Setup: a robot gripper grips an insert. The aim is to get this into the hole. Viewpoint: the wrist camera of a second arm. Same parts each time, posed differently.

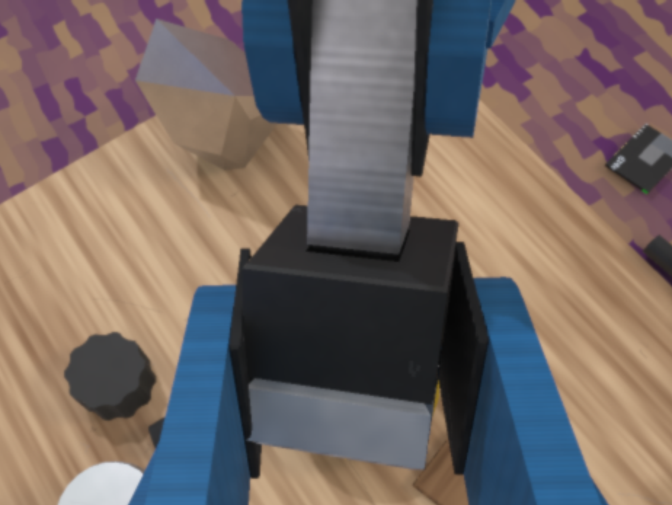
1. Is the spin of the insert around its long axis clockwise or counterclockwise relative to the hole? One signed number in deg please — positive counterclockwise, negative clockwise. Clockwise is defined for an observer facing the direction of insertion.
0.0
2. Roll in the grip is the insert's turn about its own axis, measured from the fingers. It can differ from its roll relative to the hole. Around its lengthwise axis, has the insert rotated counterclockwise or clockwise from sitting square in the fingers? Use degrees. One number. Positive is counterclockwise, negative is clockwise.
0.0
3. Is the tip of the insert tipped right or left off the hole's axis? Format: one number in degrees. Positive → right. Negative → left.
0.0
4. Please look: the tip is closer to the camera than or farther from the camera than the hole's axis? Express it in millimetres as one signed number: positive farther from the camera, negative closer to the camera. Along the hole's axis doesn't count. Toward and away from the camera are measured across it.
0.0
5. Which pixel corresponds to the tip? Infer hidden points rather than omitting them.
(360, 239)
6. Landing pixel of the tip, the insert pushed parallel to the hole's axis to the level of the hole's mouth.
(359, 240)
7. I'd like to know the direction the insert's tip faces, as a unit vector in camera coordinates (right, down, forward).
[-0.02, 0.87, 0.50]

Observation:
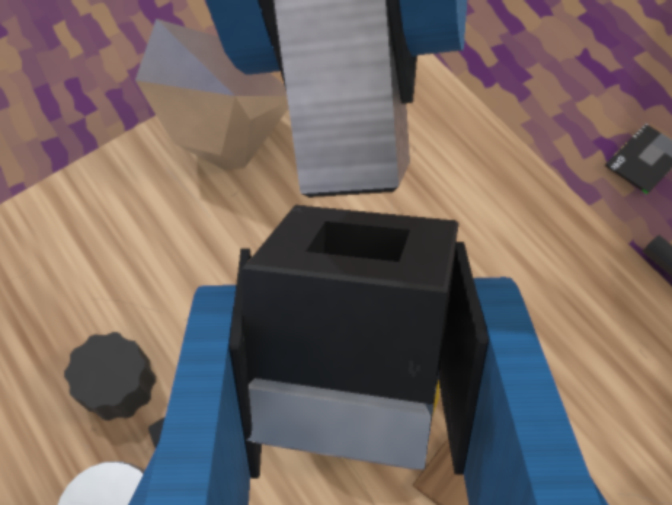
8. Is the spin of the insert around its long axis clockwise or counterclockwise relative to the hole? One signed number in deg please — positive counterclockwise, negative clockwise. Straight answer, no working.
0.2
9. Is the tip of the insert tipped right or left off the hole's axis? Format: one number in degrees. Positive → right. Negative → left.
8.8
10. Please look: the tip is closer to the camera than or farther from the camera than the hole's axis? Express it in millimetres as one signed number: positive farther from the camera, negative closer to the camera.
-2.4
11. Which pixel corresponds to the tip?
(358, 183)
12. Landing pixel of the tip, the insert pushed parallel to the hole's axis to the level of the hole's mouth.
(354, 247)
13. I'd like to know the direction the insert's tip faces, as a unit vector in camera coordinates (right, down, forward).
[0.13, 0.88, 0.45]
